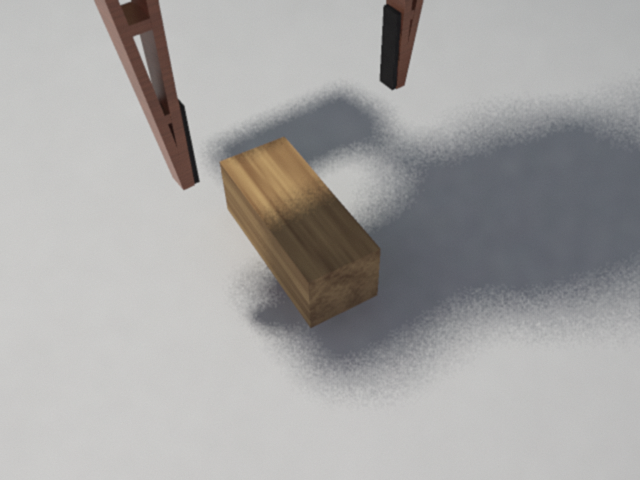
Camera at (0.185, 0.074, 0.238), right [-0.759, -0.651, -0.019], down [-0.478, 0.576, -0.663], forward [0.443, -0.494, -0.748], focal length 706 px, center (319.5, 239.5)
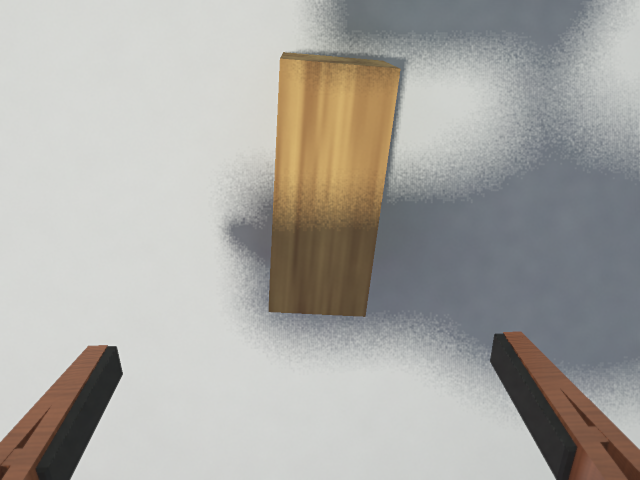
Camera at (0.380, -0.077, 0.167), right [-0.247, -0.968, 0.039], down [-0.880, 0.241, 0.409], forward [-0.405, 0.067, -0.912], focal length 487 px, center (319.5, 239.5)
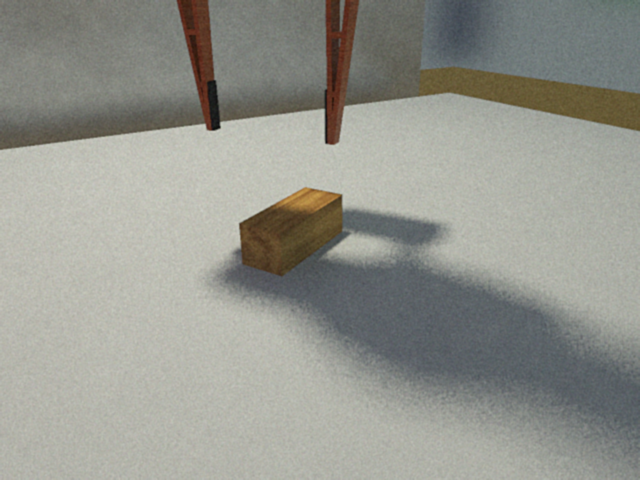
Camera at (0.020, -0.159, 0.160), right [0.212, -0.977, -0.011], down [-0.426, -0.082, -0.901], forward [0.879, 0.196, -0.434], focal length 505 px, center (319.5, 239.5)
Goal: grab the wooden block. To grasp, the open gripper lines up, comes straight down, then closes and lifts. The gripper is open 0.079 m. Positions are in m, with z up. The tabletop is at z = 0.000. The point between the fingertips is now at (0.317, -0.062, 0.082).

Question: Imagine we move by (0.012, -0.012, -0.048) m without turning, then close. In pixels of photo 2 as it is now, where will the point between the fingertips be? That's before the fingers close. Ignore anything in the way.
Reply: (333, 210)

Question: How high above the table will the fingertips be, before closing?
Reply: 0.035 m

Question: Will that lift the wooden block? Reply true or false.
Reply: false

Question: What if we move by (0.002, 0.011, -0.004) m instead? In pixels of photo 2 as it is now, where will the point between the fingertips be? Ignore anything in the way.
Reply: (256, 348)

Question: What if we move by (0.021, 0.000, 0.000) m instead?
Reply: (281, 270)
